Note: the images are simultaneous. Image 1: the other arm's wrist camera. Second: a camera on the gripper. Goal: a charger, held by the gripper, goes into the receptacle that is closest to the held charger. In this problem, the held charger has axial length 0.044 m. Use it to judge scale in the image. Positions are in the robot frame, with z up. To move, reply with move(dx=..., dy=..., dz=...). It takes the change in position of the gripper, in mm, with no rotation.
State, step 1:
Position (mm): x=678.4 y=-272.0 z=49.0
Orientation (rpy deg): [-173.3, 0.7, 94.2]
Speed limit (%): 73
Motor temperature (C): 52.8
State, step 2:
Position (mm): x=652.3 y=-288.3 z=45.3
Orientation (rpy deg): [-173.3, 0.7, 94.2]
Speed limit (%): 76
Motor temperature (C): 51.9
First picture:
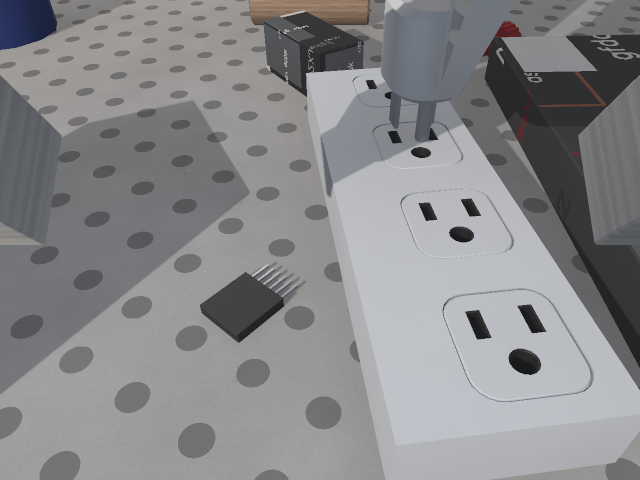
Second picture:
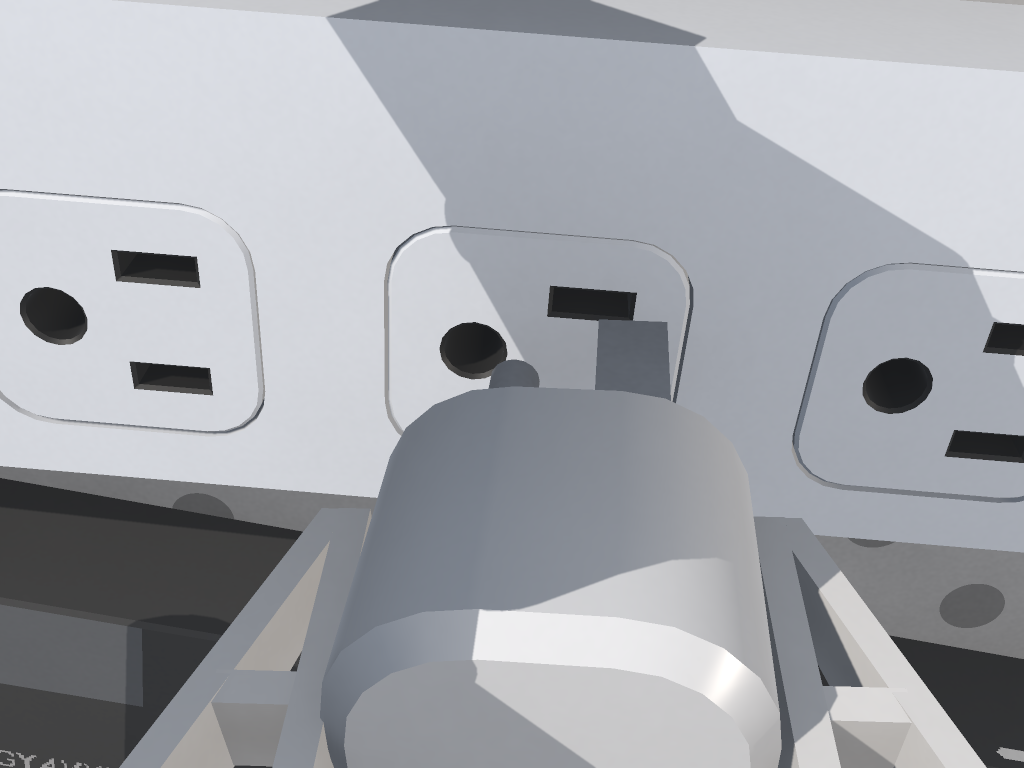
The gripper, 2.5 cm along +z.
move(dx=0.0, dy=0.0, dz=25.0)
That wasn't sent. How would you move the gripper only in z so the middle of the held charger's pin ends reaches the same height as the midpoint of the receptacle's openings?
move(dx=0.0, dy=0.0, dz=-2.6)
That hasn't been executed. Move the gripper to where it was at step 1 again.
move(dx=26.1, dy=16.3, dz=3.7)
